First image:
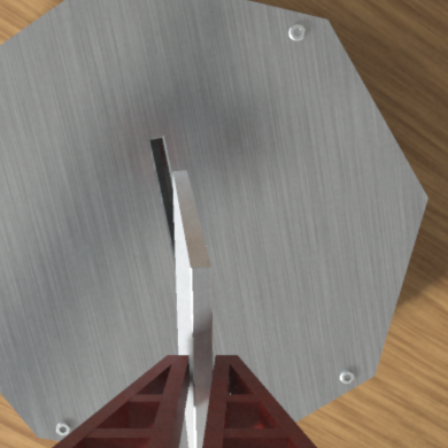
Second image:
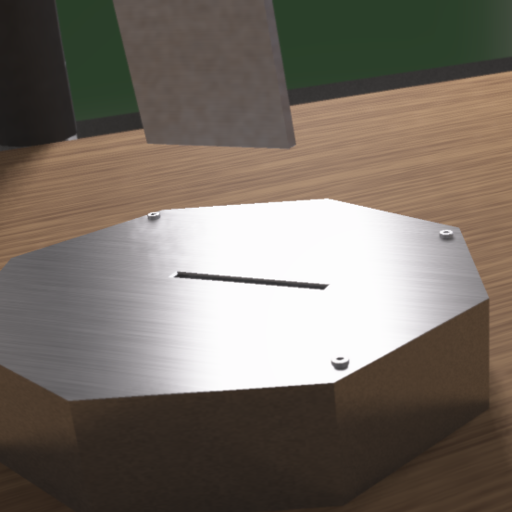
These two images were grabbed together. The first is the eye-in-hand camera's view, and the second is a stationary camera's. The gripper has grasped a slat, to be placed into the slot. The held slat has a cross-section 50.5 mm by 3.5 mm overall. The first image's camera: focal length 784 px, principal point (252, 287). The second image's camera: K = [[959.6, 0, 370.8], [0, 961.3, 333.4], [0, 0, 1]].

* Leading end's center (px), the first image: (182, 266)
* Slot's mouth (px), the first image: (173, 220)
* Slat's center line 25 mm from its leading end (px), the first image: (188, 303)
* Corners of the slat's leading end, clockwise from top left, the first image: (172, 170), (186, 170), (191, 353), (178, 354)
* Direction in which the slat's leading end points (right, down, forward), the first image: [-0.14, -0.36, 0.92]
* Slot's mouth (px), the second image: (247, 280)
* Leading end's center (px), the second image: (218, 144)
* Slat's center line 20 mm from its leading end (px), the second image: (204, 73)
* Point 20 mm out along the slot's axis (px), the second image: (240, 217)
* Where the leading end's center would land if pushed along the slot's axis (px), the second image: (235, 284)
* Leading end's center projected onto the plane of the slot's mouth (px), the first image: (185, 225)

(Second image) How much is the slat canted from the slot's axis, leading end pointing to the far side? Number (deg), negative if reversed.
2

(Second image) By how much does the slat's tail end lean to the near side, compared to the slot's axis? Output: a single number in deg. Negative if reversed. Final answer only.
2

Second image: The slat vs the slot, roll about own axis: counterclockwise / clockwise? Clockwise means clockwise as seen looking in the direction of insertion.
Clockwise

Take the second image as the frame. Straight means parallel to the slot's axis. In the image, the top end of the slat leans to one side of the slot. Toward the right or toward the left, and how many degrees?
Toward the left, 5°

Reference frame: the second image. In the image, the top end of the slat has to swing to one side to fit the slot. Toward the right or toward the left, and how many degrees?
Toward the right, 5°

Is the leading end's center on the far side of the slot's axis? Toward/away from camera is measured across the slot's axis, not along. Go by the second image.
No

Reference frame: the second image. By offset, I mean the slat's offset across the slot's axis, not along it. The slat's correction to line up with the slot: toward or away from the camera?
Away

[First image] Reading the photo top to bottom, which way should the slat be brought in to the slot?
Toward the top

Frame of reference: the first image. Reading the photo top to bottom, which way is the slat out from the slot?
Toward the bottom
